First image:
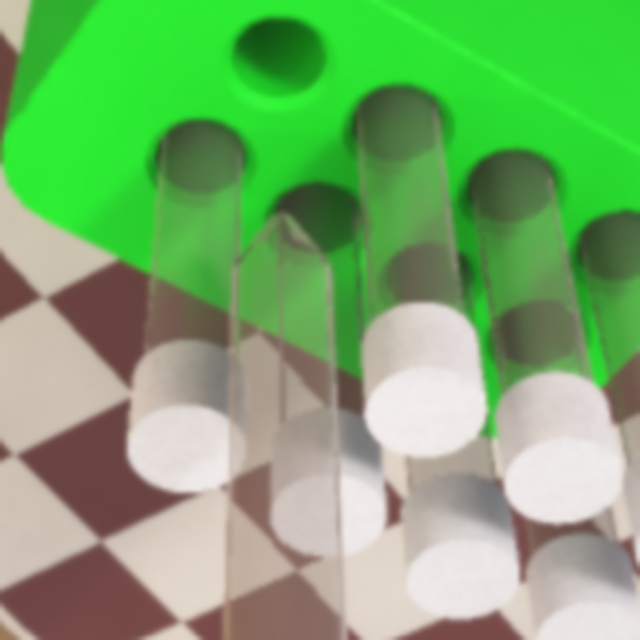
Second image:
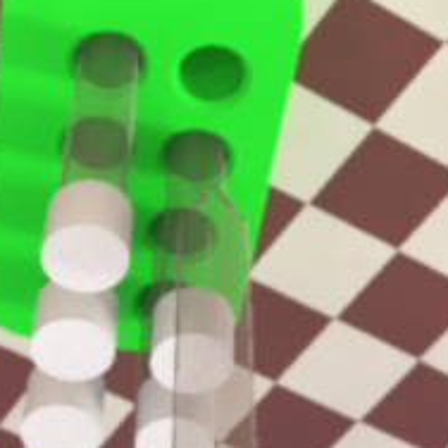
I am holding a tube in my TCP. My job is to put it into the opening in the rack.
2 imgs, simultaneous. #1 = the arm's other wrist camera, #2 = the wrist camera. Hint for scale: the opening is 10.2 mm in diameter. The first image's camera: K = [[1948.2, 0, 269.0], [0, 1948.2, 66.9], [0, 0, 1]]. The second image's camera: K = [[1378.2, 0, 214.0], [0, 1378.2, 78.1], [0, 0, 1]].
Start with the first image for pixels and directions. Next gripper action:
It's lined up and straight, so slide it straight in.
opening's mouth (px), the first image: (278, 63)
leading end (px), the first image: (281, 222)
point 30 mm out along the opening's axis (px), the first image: (280, 237)
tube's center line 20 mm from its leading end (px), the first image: (282, 364)
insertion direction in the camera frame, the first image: [0.00, -0.55, 0.84]
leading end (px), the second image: (213, 191)
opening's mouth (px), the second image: (211, 77)
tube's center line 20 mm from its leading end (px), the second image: (213, 292)
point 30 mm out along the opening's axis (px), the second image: (210, 201)
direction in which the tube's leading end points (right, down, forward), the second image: [0.00, -0.55, 0.84]
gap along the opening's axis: 28.0 mm
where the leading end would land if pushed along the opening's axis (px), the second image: (213, 77)
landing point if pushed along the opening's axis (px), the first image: (279, 61)

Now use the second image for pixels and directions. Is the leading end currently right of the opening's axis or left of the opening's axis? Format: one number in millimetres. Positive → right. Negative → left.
0.3
